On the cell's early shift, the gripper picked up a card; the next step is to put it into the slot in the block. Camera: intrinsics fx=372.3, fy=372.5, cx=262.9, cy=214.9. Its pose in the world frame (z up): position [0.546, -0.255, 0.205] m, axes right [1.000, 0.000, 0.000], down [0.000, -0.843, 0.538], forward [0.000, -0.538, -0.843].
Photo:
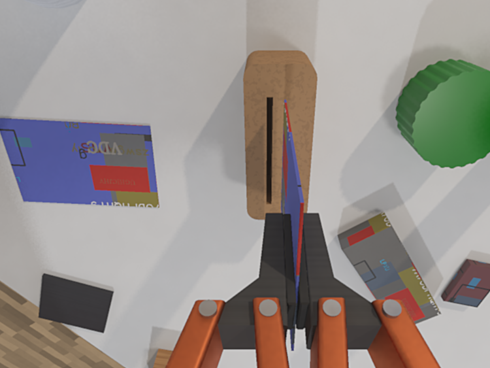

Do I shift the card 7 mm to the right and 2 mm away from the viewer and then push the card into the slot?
No. That move goes the wrong way. Shift the card 7 mm to the left and 2 mm away from the viewer. Then guide it straight in.
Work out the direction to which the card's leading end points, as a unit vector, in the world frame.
[0.00, 0.01, -1.00]
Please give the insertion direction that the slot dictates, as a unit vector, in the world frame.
[0.00, 0.00, -1.00]
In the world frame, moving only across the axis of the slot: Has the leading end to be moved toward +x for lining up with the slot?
No
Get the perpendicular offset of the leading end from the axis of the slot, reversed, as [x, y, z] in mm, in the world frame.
[-6.4, -2.2, 0.0]
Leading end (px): (283, 158)
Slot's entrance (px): (269, 155)
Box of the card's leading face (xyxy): [280, 102, 286, 204]
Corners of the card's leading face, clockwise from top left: (283, 102), (286, 102), (282, 204), (280, 204)
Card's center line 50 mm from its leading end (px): (289, 216)
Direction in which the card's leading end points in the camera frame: [0.00, -0.54, 0.84]
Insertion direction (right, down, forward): [0.00, -0.54, 0.84]
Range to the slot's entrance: 18.5 cm
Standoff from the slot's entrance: 9 mm
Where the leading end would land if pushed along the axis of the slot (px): (282, 150)
